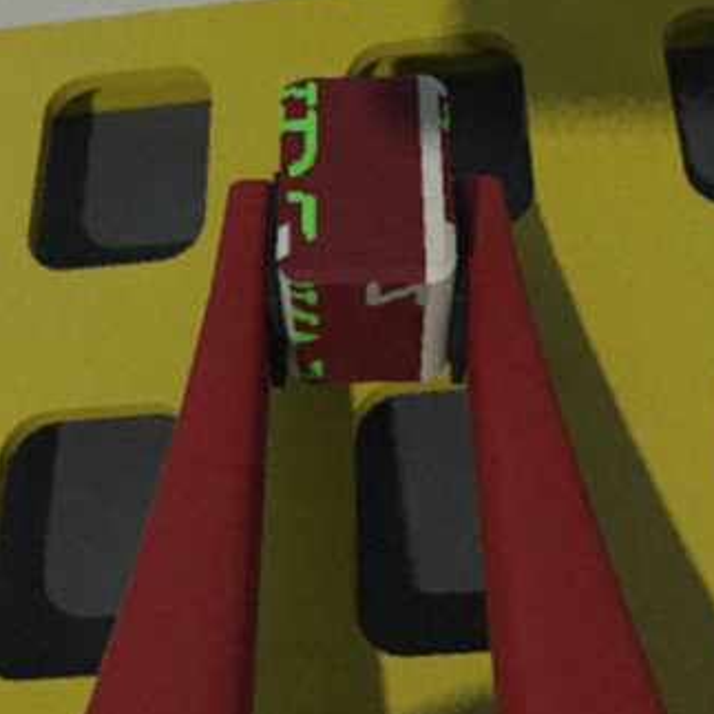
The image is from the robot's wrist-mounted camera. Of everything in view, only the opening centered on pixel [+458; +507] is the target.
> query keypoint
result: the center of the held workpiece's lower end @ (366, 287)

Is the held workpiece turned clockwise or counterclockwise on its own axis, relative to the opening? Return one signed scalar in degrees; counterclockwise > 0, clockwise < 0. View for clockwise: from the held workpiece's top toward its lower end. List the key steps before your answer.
Across its lower end, its midline runs from (300, 288) to (433, 286)
Matched to the opening, that would run from (300, 288) to (433, 285)
So it's rolled about 0°
=> 0
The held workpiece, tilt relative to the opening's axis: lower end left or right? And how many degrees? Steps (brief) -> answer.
Lower end at (366, 287)
20 mm back along its center line: (365, 197)
If it were straight, that would be at (332, 192)
The difference has a component of 29.6 px right
At about 10.67 px/mm, that's 29.6 / 10.67 = 2.8 mm
Its top leans asin(2.8 / 20) = 8° that way, so its lower end points left
=> left, 8°
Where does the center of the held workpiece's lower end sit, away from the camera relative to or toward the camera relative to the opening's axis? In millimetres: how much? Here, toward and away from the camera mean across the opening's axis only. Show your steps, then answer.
Lower end at (366, 287), opening at (458, 507)
Gap along the axis ≈ 6.5 mm
Pushed straight in, it lands at (376, 314)
Its miss has a component of 209.5 px away from the camera
Scale that way ≈ 9.37 px/mm
Offset = 209.5 / 9.37 = 22.4 mm
=> away, 22.4 mm
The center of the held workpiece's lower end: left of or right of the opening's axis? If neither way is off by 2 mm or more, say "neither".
neither
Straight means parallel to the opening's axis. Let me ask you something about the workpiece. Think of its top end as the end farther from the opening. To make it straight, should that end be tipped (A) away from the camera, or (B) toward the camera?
A
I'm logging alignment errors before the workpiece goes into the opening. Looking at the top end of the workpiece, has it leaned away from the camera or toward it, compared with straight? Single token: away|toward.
toward
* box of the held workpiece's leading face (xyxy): [299, 202, 437, 378]
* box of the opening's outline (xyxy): [349, 368, 582, 660]
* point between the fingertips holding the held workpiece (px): (365, 212)
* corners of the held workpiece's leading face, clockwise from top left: (301, 204), (429, 202), (437, 376), (299, 378)
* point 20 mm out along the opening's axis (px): (431, 430)
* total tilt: 9°
